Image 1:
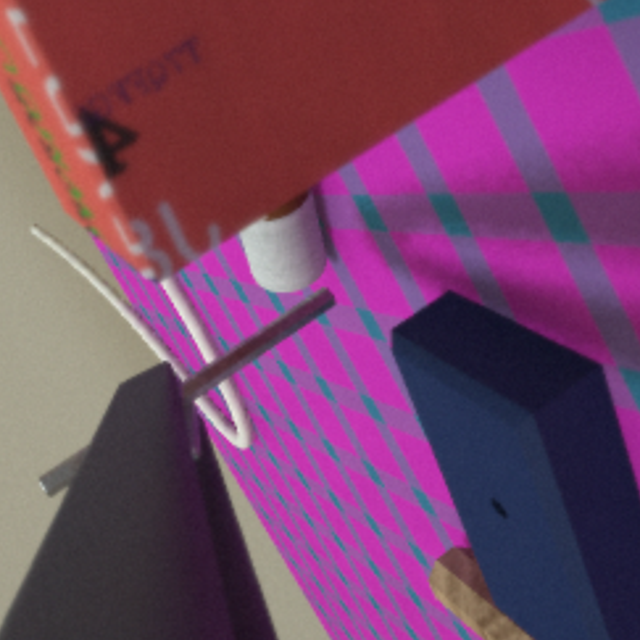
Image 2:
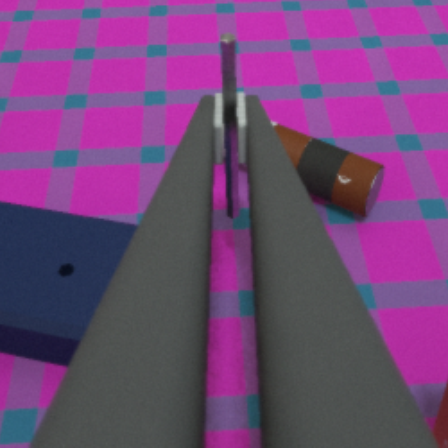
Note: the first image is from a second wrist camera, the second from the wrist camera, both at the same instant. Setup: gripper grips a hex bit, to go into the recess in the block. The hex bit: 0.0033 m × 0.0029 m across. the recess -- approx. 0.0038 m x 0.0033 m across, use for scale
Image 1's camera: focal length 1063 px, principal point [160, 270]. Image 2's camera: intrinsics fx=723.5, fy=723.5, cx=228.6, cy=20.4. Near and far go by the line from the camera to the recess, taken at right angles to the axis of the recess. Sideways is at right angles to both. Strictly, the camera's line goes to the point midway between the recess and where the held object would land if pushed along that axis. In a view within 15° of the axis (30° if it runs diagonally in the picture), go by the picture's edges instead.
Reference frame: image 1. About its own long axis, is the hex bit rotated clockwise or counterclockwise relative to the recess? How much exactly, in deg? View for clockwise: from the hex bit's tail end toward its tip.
Can't tell exactly from this view: somewhere between 4.0° counterclockwise and 39.0° counterclockwise. A closer look or another angle would help.
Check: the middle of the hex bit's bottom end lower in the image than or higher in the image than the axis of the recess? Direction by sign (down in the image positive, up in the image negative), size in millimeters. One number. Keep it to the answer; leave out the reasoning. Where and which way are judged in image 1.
-38.9
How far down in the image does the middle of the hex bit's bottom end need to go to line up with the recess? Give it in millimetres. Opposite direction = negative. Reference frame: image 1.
38.9
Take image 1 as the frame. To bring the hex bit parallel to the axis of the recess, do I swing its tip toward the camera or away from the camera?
Away
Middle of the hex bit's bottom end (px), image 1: [330, 295]
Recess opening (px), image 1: [498, 508]
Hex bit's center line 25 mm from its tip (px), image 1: [192, 388]
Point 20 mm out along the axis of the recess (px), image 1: [391, 587]
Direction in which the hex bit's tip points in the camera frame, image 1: [0.83, -0.54, 0.16]
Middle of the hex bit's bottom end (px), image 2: [233, 213]
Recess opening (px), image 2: [66, 270]
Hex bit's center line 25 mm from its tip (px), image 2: [230, 134]
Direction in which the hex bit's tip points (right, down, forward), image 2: [0.02, 0.84, 0.55]
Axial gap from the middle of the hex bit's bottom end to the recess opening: 3.2 mm
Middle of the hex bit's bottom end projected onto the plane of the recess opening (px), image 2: [233, 223]
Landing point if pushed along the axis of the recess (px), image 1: [347, 283]
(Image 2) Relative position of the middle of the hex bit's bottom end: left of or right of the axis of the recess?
Right
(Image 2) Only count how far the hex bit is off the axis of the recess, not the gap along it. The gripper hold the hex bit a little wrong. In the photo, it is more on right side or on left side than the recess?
Right side
